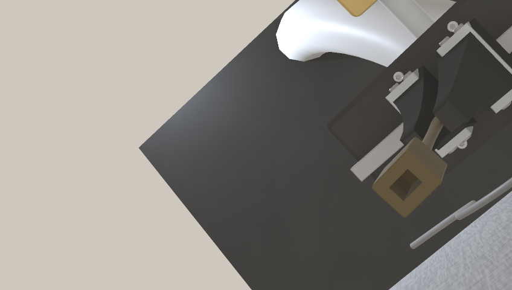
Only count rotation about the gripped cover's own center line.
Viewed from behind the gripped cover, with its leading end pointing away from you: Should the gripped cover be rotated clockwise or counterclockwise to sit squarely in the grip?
Counterclockwise

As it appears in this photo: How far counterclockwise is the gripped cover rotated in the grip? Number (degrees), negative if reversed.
5
